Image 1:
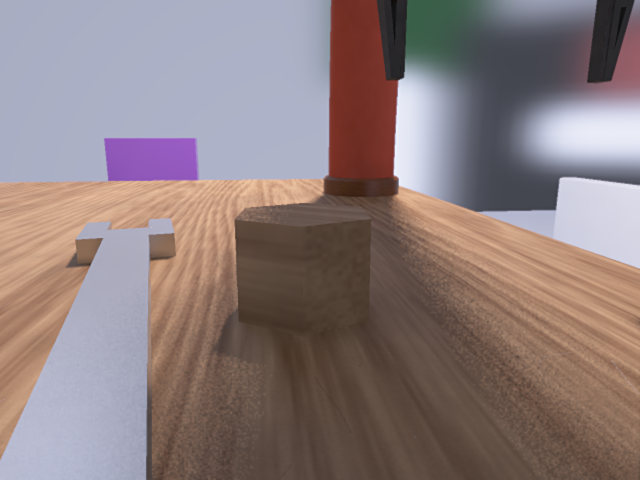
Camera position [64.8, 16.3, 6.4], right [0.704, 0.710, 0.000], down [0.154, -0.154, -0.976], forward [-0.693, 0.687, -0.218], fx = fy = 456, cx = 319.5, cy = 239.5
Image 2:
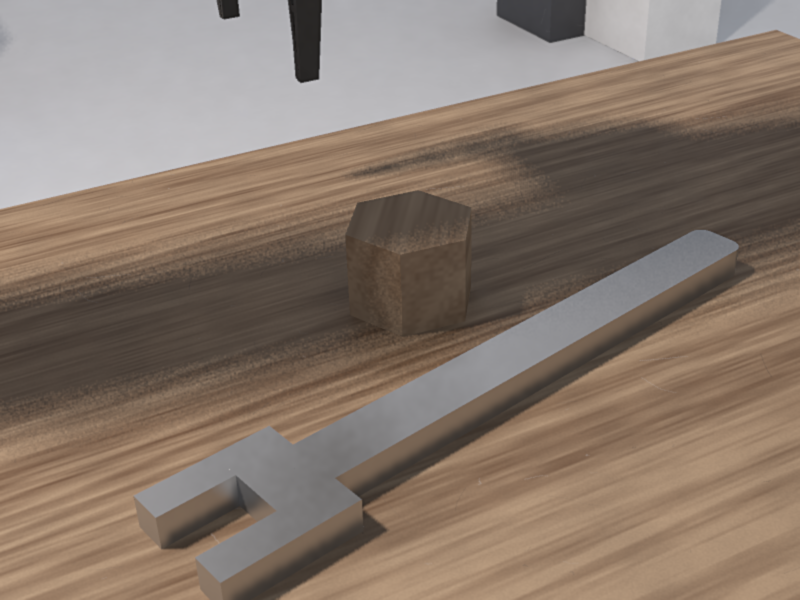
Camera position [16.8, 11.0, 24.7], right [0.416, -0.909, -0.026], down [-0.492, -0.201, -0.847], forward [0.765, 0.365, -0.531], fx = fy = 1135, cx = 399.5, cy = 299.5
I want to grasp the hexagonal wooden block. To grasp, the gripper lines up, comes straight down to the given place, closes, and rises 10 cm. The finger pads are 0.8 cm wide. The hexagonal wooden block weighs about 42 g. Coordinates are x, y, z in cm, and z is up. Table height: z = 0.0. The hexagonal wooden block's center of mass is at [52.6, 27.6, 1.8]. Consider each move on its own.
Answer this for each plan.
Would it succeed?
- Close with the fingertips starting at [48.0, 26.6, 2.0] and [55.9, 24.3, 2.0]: No
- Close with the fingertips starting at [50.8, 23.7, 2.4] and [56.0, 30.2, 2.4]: Yes
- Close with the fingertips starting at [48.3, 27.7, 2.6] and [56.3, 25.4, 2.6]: Yes
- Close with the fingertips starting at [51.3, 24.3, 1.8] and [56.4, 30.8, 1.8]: Yes
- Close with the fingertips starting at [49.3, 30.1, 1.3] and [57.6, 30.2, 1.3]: No
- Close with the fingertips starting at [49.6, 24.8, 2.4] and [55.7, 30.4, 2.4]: Yes
